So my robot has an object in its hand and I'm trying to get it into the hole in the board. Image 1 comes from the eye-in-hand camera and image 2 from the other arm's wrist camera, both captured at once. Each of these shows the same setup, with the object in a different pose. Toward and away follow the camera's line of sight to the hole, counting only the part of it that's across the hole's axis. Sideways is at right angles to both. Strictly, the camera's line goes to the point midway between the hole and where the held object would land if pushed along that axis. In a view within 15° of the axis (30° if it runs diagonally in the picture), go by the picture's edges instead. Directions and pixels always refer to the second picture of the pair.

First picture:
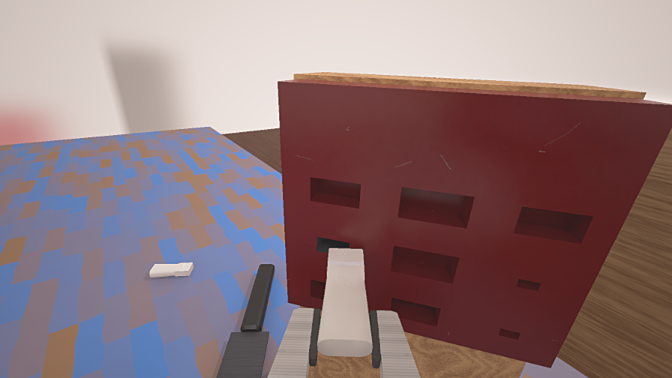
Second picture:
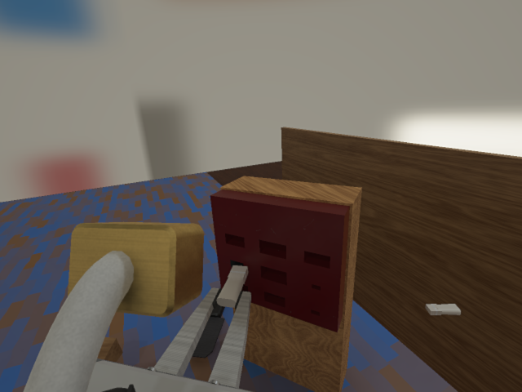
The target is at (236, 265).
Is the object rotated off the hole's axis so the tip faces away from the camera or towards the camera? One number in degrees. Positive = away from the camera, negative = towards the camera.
3
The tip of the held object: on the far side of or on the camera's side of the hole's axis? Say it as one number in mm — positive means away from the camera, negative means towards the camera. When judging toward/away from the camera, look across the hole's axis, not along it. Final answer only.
-3.9
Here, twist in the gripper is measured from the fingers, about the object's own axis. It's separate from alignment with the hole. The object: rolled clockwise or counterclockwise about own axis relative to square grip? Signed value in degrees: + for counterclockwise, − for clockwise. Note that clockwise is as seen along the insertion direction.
0
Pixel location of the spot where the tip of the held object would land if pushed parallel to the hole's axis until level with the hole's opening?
(242, 266)

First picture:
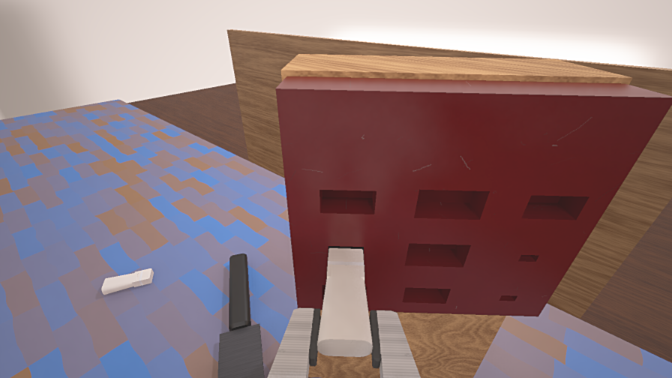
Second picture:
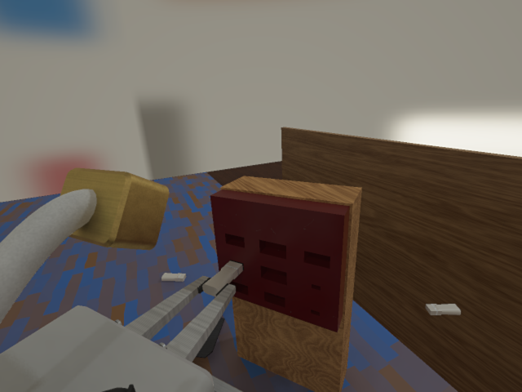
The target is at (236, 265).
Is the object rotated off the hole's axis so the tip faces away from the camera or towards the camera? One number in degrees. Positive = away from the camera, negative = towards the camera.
0
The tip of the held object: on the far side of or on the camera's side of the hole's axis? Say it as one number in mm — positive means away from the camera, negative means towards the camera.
0.0
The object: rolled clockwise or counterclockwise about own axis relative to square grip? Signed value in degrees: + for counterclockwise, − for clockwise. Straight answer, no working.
0
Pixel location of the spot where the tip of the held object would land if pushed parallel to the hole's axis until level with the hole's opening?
(236, 265)

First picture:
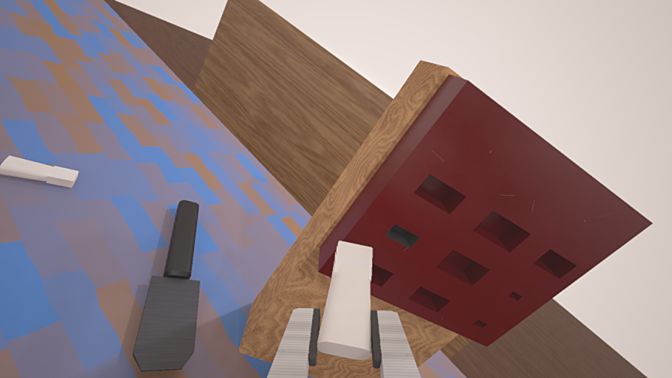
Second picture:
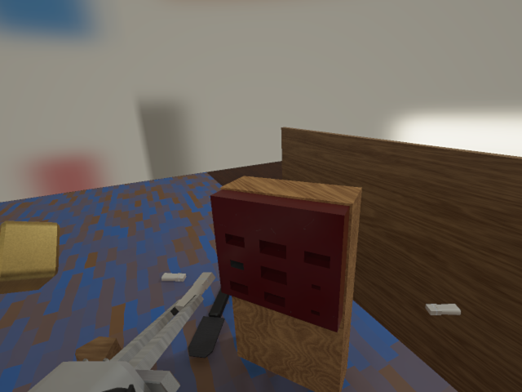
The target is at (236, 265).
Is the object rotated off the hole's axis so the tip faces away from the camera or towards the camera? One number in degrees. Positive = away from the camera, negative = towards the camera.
-11
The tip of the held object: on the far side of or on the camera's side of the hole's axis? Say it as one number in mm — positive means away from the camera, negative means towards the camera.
18.7
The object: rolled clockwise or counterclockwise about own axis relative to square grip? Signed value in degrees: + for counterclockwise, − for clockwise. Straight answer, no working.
-9
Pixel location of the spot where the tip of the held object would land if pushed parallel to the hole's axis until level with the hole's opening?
(218, 266)

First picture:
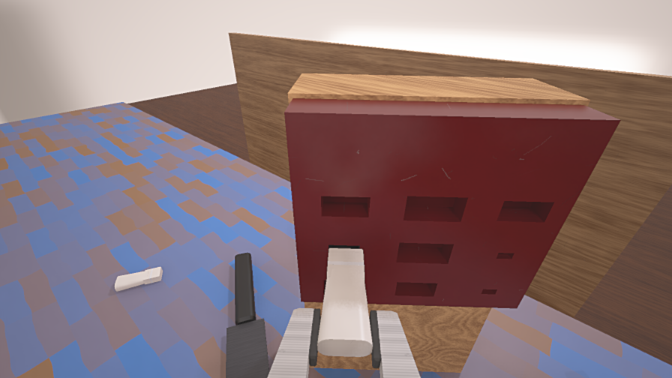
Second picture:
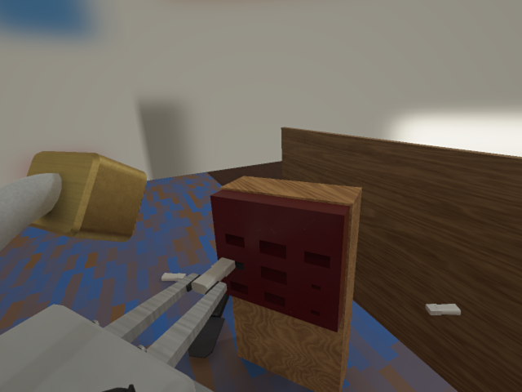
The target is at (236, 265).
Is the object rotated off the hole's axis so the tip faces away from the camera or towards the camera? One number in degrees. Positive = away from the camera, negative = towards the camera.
0
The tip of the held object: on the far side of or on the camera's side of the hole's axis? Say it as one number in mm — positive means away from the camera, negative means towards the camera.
-7.3
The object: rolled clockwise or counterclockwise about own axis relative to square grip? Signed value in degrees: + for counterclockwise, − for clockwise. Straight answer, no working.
0
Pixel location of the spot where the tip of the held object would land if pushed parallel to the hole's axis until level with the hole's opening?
(236, 255)

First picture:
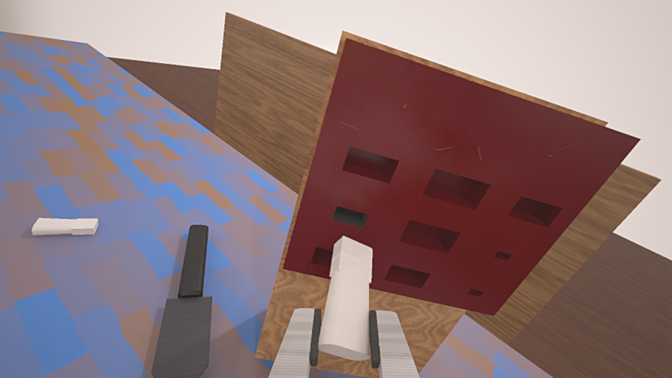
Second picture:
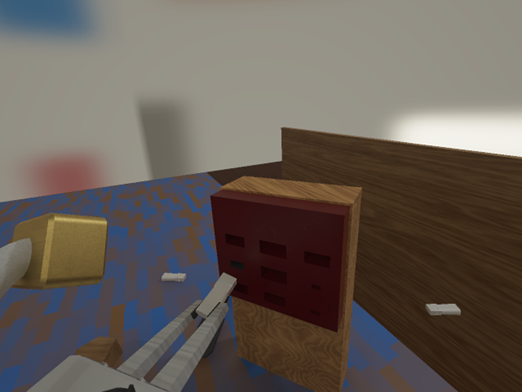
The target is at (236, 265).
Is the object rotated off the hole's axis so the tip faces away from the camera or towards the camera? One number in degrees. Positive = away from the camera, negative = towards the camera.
-14
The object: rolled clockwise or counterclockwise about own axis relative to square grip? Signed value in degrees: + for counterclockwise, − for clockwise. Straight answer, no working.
-30
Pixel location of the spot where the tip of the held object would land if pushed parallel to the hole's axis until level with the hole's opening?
(239, 268)

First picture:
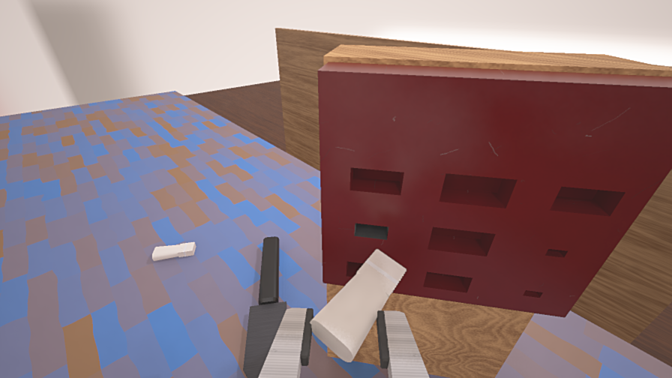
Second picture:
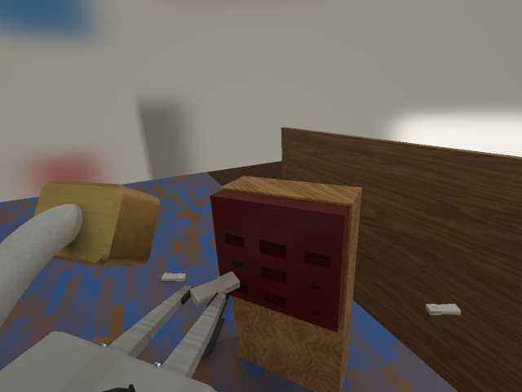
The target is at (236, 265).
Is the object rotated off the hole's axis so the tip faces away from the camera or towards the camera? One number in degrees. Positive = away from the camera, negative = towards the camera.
-18
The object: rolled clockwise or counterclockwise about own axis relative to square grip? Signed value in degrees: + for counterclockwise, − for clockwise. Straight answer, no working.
-13
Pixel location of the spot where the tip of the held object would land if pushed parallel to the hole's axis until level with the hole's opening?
(244, 269)
